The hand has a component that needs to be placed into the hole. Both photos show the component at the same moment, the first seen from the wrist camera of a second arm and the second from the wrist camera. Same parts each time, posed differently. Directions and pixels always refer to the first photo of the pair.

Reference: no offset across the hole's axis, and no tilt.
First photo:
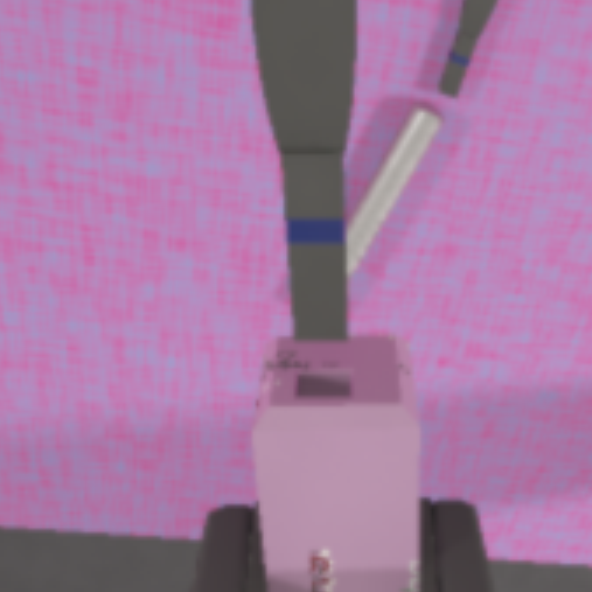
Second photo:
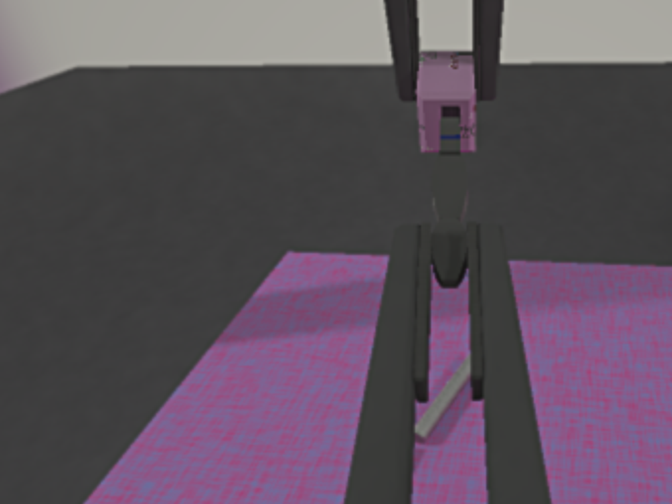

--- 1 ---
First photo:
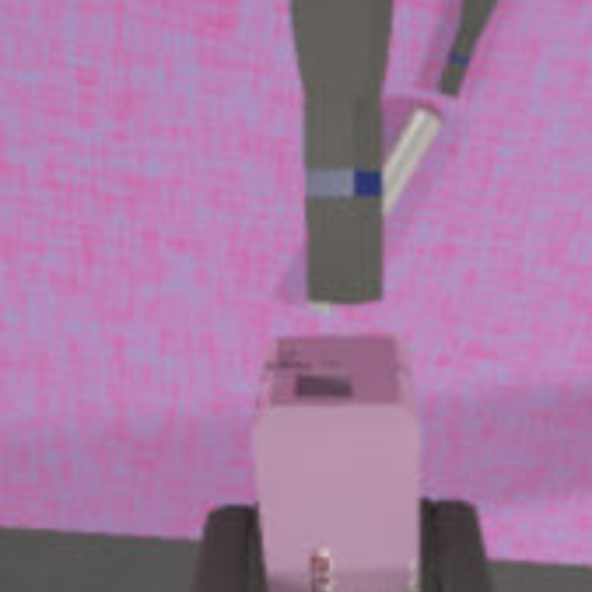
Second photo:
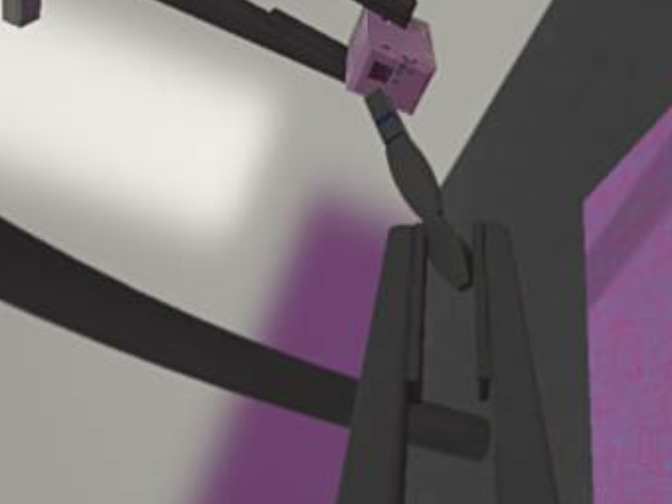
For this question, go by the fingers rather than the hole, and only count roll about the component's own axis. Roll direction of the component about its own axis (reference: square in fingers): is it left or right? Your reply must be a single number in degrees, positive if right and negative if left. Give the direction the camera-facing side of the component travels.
+28
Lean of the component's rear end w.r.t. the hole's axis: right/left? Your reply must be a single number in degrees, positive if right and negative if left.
+1
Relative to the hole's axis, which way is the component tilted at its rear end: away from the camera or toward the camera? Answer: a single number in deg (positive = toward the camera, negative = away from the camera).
-17
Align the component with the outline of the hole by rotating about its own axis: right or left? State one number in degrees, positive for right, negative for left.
+31
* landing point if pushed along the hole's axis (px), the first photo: (349, 383)

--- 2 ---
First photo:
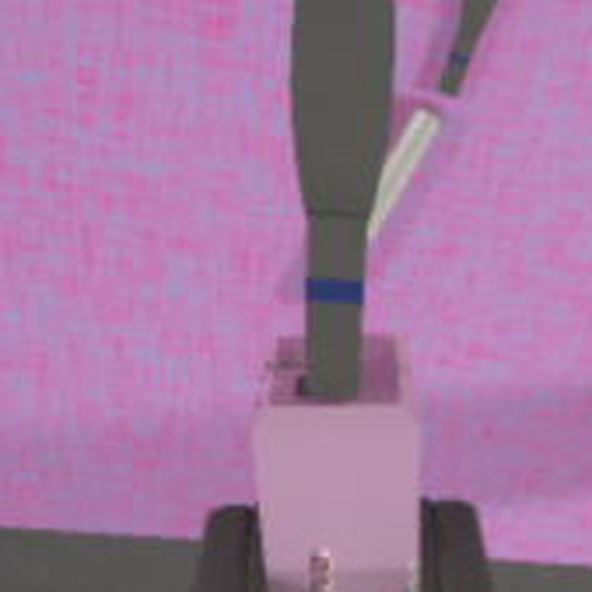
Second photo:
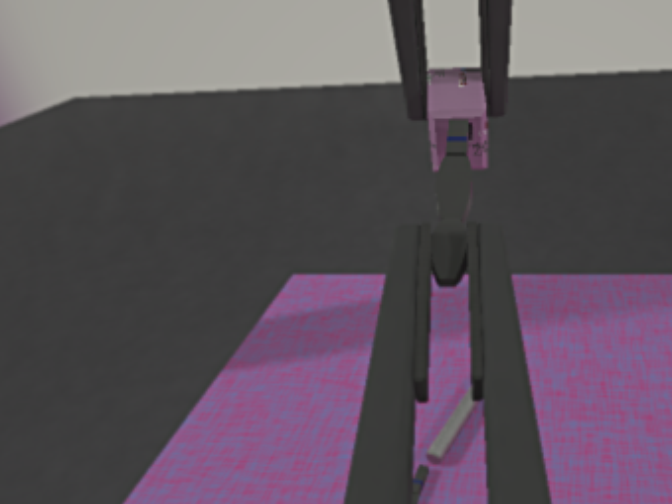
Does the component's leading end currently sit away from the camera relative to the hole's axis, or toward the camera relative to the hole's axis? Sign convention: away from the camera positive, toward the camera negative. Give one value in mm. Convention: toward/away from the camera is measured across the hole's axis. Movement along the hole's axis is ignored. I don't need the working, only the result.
-2.6
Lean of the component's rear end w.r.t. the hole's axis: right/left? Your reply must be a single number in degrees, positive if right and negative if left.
+4
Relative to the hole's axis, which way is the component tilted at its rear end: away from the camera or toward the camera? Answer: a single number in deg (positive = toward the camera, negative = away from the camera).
0
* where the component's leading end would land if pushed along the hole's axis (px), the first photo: (333, 393)
